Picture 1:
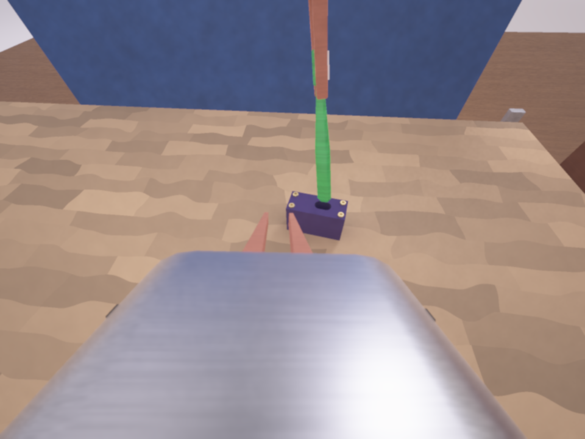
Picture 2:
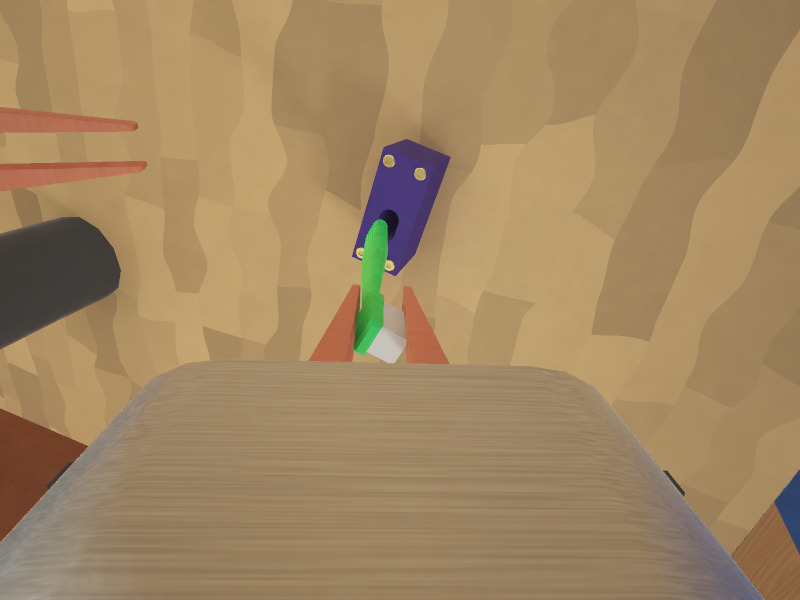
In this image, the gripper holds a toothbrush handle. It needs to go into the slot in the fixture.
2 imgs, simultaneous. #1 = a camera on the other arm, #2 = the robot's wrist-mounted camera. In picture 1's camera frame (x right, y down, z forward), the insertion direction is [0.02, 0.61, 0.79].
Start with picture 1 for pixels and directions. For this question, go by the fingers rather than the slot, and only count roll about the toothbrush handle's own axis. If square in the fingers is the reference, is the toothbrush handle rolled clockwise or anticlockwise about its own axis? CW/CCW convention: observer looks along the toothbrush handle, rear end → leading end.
Clockwise

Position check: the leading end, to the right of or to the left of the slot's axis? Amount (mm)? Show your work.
Leading end at (324, 200), slot at (322, 205)
Gap along the axis ≈ 10.5 mm
Pushed straight in, it lands at (323, 207)
Its miss has a component of 0.9 px to the right
Scale that way ≈ 0.88 px/mm
Offset = 0.9 / 0.88 = 1.0 mm
=> Right, 1.0 mm

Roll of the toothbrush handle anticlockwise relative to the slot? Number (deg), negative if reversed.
-12

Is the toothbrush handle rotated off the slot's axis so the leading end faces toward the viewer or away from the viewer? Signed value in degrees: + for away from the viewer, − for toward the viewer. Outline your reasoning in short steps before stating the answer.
If it were straight, the toothbrush handle would be seen about 43° from end-on
It's seen about 62° from end-on
Its rear end leans 62 - 43 = 19° away from the viewer, so its leading end points toward the viewer
=> -19

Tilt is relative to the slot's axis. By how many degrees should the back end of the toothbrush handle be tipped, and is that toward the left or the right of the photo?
9°, toward the right.

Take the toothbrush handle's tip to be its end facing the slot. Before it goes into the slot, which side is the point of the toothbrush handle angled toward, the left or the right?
It's angled toward the right.

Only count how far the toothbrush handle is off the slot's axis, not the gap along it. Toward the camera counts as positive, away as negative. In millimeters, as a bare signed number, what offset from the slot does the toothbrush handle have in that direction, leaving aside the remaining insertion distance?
2.1

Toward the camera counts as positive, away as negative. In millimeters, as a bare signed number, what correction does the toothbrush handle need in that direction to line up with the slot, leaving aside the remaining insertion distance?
-2.1
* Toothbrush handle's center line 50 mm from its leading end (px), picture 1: (322, 156)
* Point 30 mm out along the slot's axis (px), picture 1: (325, 186)
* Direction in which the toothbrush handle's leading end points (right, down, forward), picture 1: [0.11, 0.84, 0.54]
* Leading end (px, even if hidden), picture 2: (376, 231)
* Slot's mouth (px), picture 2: (387, 225)
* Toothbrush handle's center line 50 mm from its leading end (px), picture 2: (374, 254)
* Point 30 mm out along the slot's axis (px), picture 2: (367, 241)
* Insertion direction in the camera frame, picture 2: [0.31, -0.41, 0.86]
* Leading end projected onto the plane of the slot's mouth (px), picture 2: (383, 226)
